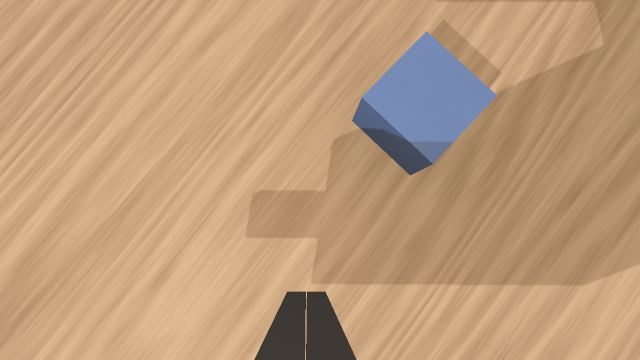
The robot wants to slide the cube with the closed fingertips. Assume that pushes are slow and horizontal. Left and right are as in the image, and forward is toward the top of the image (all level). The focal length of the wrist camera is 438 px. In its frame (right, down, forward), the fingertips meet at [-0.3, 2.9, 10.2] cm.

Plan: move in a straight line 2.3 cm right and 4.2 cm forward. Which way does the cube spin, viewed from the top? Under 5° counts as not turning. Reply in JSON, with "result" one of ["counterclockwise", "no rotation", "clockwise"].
{"result": "no rotation"}

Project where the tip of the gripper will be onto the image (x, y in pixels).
[400, 129]

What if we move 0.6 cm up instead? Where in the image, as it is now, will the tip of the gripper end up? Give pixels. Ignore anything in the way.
[306, 309]

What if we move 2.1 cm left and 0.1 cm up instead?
[213, 305]

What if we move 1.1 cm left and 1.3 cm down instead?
[264, 295]
